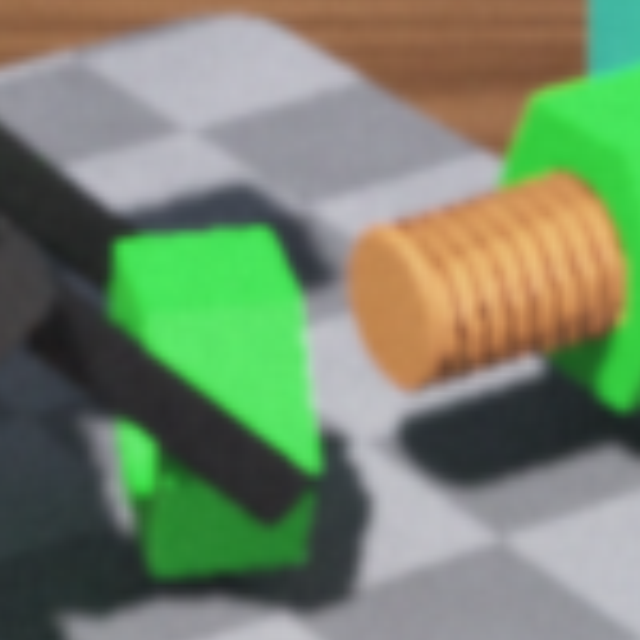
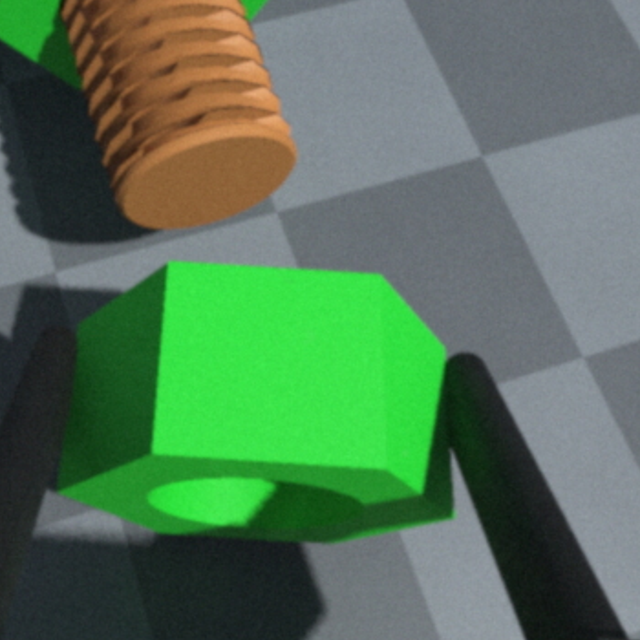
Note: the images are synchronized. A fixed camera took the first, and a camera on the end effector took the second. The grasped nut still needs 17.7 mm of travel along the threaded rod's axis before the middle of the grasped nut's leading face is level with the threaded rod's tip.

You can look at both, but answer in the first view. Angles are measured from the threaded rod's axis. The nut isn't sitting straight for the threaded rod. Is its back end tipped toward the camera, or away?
Away
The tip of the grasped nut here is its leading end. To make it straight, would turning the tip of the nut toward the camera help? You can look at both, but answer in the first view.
No
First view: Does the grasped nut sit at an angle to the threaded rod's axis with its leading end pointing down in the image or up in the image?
down
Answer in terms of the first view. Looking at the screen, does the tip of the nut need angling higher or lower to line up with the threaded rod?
Higher
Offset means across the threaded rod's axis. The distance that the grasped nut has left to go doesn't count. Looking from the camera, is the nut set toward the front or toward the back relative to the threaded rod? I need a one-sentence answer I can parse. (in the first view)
It is set toward the back.
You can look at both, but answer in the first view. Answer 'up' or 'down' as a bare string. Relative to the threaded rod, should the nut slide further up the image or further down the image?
up
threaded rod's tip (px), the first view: (389, 312)
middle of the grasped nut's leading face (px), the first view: (285, 396)
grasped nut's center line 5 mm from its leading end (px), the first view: (248, 400)
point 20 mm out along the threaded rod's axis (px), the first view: (262, 350)
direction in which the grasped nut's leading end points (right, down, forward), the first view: [0.98, -0.12, 0.18]
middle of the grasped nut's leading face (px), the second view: (261, 333)
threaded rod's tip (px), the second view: (209, 185)
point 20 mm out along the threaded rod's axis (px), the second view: (259, 335)
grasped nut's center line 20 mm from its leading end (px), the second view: (255, 502)
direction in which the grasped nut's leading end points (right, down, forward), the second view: [0.06, -0.87, 0.49]
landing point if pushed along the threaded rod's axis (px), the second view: (219, 207)
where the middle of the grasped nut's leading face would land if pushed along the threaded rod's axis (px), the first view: (397, 362)
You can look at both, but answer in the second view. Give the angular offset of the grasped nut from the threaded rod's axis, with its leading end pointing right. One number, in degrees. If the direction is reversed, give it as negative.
19
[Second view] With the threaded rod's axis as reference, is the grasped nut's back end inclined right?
no
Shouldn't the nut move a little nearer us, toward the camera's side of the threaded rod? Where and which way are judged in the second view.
Yes
